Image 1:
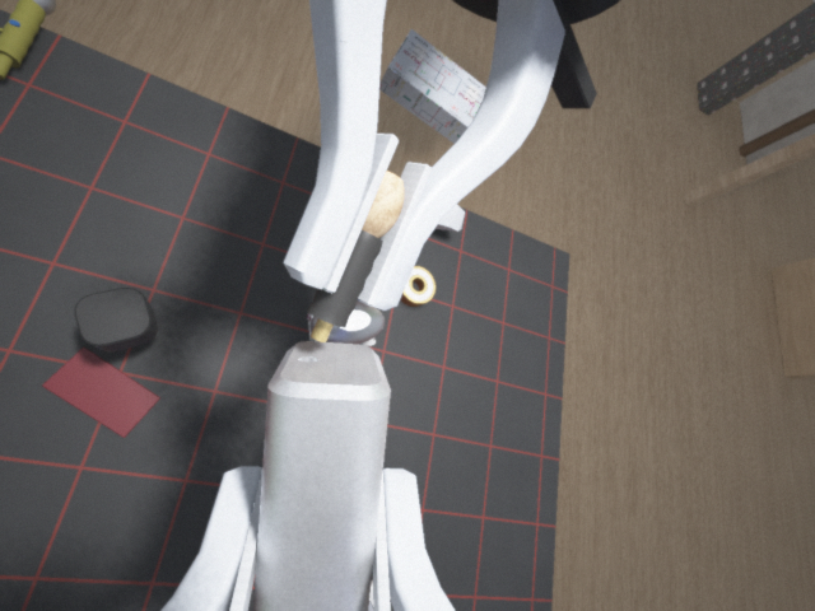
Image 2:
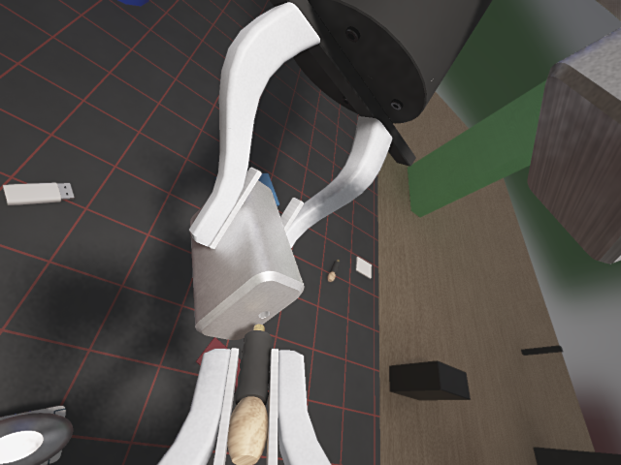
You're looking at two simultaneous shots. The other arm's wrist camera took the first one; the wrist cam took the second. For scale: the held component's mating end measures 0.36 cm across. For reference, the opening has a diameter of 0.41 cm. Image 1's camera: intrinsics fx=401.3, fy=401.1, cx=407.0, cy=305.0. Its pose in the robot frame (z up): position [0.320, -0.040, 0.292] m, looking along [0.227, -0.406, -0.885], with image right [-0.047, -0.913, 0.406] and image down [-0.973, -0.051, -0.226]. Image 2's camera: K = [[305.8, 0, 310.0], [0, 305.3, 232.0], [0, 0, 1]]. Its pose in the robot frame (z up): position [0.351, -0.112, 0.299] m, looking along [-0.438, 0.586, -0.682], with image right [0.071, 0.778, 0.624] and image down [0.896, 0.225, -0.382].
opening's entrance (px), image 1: x=308, y=359
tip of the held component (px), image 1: x=317, y=339
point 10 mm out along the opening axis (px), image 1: x=312, y=312
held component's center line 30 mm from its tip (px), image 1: x=374, y=212
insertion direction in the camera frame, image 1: [-0.10, 0.99, 0.11]
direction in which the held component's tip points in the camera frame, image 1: [-0.41, 0.91, 0.02]
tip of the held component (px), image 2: x=259, y=327
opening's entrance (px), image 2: x=264, y=314
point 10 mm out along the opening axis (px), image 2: x=270, y=341
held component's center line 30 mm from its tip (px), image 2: x=249, y=422
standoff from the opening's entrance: 4.0 mm
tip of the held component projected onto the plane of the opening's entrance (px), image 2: x=257, y=317
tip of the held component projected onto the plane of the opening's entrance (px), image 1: x=316, y=357
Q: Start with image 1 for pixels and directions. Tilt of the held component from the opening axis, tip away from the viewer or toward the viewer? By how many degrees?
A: toward, 1°
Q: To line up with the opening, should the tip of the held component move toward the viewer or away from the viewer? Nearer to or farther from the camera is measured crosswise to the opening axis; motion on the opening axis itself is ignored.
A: toward
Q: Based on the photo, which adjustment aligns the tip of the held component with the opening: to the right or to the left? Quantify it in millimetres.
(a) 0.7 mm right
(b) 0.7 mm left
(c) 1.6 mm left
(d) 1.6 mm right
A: c
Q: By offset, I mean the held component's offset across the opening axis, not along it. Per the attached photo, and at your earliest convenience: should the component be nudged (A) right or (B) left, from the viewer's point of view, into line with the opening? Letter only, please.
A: B
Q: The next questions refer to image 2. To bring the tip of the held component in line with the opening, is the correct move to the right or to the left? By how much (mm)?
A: right, 2.7 mm
